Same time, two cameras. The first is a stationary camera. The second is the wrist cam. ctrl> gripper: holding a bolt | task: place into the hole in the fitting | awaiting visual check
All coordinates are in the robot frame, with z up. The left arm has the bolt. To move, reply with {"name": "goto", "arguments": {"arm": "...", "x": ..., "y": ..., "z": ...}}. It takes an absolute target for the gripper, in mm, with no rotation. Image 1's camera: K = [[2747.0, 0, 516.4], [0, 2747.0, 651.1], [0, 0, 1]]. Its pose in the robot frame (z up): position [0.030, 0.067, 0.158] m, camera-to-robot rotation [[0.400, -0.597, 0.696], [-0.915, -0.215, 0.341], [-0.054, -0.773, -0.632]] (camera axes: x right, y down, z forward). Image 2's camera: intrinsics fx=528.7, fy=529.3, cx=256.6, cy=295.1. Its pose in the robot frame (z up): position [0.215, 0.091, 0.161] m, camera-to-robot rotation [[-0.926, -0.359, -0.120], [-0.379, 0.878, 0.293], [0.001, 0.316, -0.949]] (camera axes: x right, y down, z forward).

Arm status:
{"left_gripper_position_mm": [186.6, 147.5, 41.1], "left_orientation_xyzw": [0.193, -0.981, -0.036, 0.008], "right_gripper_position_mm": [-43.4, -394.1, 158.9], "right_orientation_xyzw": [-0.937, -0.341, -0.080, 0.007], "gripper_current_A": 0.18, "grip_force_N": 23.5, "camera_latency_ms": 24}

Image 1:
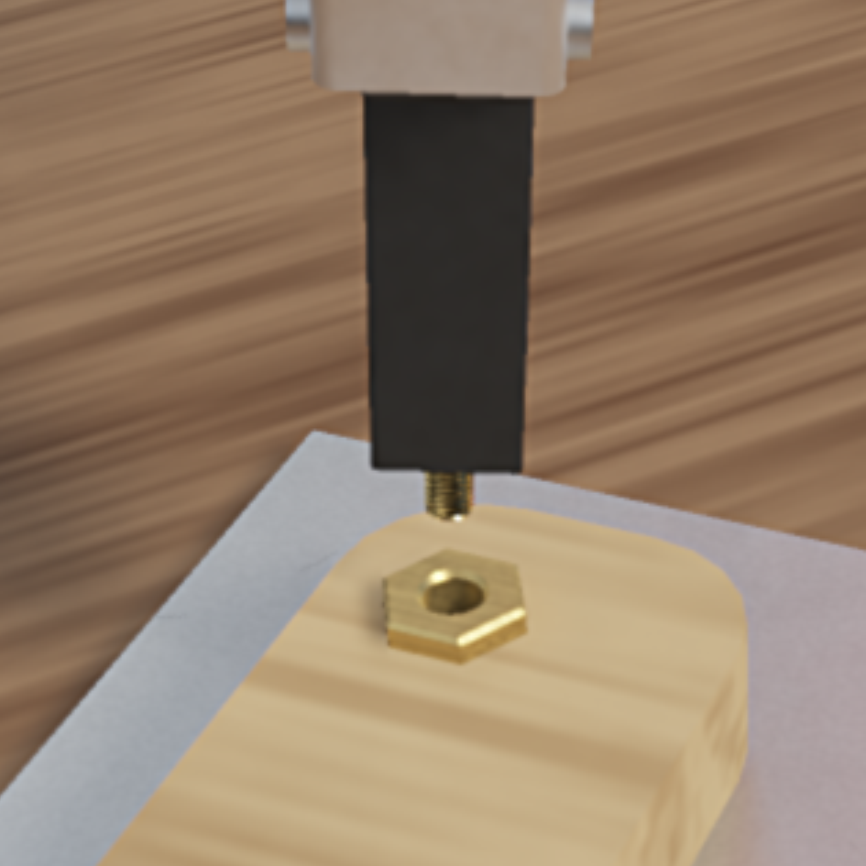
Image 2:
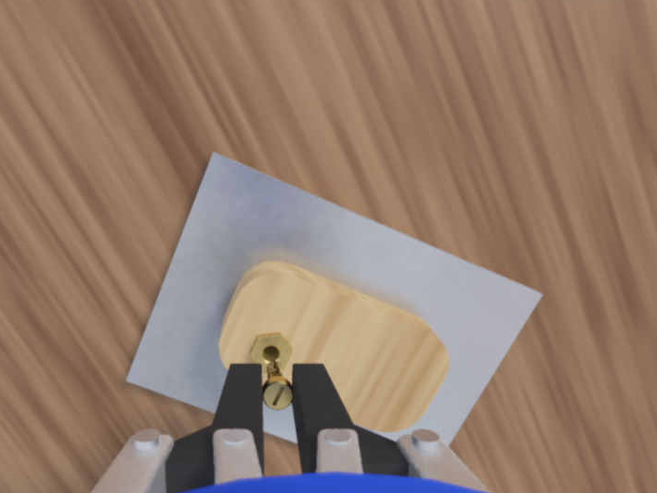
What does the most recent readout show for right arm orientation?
[-0.937, -0.341, -0.080, 0.007]
